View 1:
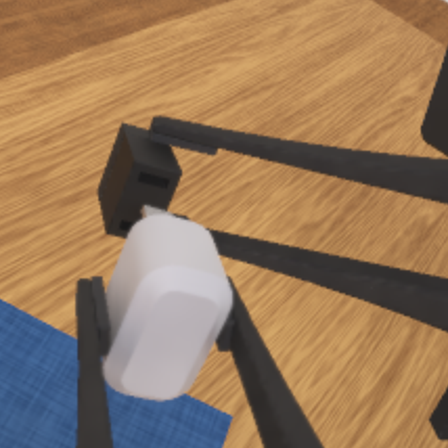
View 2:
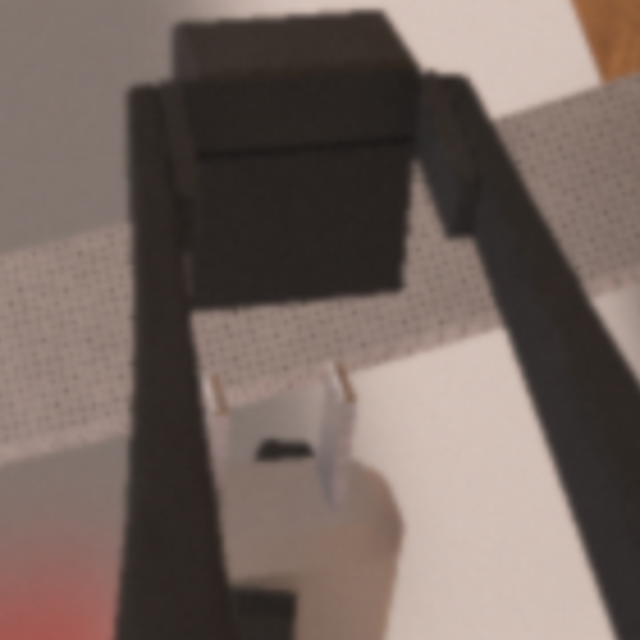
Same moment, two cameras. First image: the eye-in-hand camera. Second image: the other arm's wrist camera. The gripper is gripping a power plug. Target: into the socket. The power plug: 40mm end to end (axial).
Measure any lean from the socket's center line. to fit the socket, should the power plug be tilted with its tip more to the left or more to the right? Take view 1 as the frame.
left

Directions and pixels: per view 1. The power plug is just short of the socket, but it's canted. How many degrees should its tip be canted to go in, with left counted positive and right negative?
+2°

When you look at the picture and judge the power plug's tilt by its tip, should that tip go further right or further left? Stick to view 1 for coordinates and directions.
The tip should go further left.

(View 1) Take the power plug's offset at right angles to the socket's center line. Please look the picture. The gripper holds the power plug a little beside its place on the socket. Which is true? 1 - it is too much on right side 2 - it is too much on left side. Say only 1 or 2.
2

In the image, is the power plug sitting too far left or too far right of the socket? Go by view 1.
Left

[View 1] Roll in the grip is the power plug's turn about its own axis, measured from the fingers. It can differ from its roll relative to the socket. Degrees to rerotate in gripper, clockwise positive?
-17°

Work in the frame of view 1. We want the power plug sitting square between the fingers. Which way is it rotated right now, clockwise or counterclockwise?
Right now it's rotated clockwise, by 17°.

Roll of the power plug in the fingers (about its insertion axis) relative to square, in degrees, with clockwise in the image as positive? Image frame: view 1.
17°

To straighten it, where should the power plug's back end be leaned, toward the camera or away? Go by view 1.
It should be leaned away from the camera.
